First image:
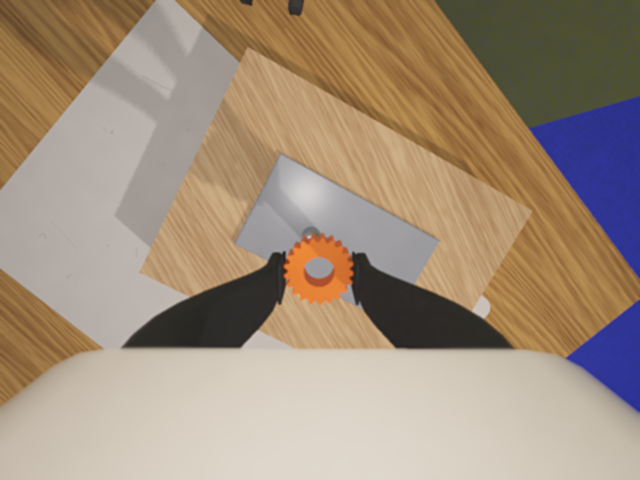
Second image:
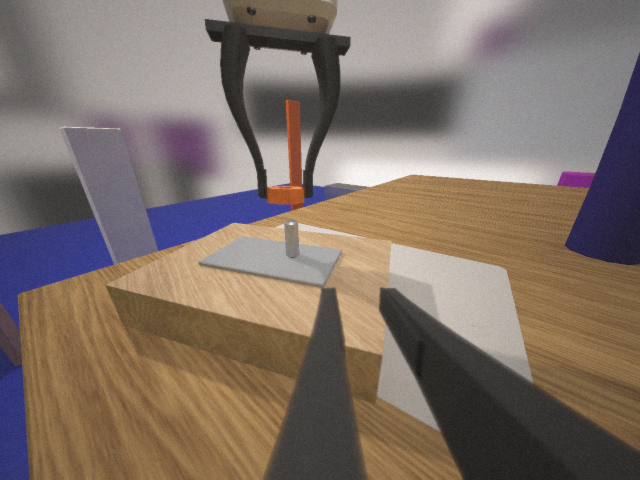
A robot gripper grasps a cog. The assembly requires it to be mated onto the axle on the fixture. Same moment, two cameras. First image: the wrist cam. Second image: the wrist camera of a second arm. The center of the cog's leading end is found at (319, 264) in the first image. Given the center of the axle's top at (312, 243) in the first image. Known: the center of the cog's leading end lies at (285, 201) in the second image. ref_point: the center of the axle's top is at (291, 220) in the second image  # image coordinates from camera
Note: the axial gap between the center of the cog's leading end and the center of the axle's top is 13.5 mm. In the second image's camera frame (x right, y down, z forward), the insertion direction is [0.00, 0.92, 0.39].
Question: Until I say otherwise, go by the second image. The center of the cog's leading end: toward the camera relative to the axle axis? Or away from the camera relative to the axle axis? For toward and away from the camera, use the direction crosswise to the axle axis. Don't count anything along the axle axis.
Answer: away
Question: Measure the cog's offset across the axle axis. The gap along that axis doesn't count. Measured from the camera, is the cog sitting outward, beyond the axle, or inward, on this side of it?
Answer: Outward
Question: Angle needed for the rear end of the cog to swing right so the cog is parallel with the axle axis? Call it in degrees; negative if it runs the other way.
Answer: -1.8
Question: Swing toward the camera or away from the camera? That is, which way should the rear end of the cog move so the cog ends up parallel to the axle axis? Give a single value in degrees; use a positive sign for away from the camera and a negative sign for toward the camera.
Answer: -5.5
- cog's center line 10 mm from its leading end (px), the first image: (319, 271)
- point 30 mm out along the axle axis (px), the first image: (313, 254)
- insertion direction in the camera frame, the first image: [-0.04, -0.14, 0.99]
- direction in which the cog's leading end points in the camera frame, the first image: [0.00, -0.23, 0.97]
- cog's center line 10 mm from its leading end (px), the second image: (285, 189)
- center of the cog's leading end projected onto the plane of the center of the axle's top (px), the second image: (286, 218)
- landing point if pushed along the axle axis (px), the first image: (318, 258)
